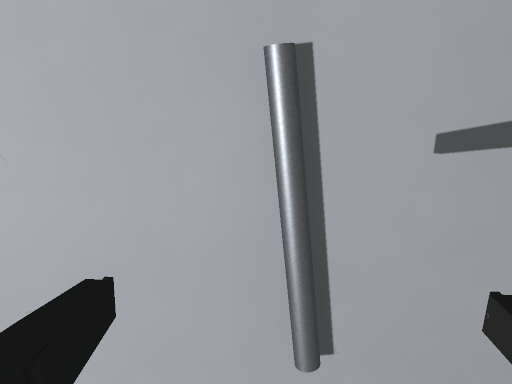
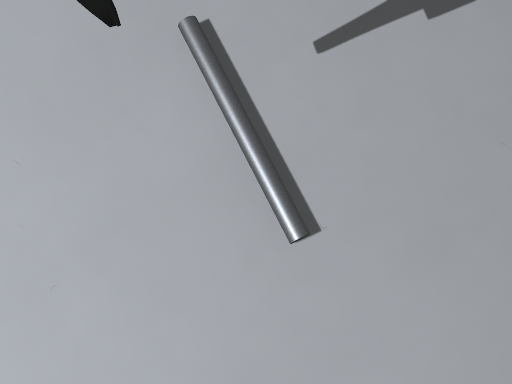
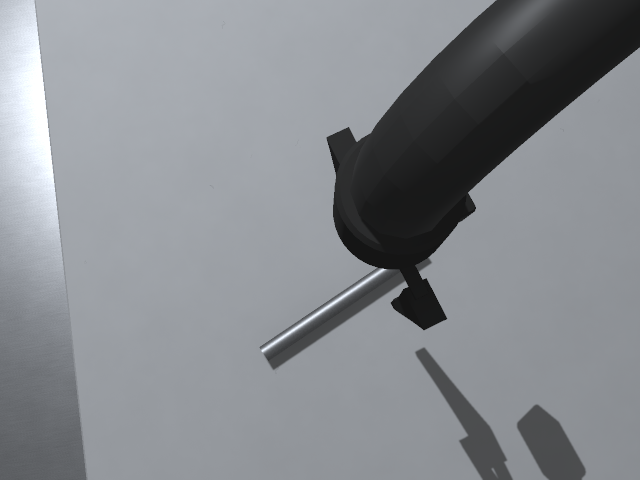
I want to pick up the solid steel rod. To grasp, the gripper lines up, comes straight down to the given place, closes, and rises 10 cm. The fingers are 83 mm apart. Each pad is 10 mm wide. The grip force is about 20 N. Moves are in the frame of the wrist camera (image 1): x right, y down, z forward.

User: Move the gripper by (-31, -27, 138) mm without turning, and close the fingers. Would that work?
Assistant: No
